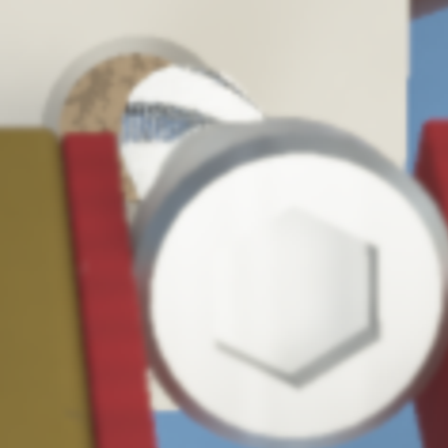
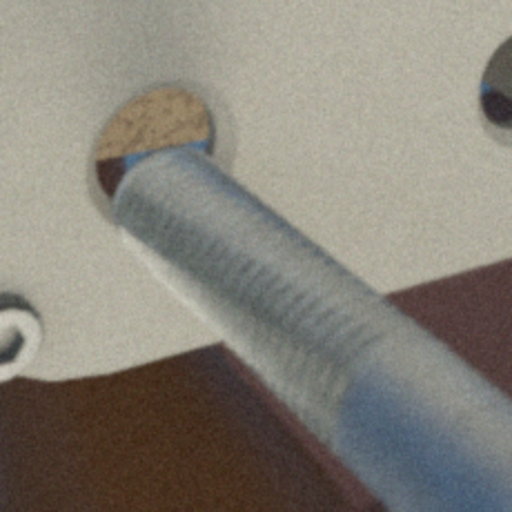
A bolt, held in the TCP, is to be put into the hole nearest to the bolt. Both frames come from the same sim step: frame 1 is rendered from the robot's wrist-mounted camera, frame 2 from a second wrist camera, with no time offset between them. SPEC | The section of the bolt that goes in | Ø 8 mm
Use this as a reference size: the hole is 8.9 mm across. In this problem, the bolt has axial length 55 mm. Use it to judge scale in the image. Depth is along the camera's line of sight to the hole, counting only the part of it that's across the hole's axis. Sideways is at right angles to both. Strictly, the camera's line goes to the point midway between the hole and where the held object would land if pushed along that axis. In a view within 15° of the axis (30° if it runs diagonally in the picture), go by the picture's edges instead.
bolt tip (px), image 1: (186, 131)
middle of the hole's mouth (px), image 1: (136, 131)
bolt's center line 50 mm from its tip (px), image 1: (280, 274)
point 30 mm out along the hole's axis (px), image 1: (206, 204)
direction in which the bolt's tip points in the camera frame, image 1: [0.02, -0.22, 0.98]
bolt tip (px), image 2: (164, 197)
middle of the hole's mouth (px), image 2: (164, 156)
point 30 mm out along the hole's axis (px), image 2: (406, 392)
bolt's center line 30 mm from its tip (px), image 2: (408, 416)
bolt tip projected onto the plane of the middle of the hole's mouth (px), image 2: (162, 194)
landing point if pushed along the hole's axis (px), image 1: (185, 130)

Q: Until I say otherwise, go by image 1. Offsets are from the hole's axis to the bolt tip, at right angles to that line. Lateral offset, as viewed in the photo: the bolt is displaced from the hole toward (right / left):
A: Right

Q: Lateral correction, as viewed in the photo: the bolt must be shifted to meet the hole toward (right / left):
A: Left
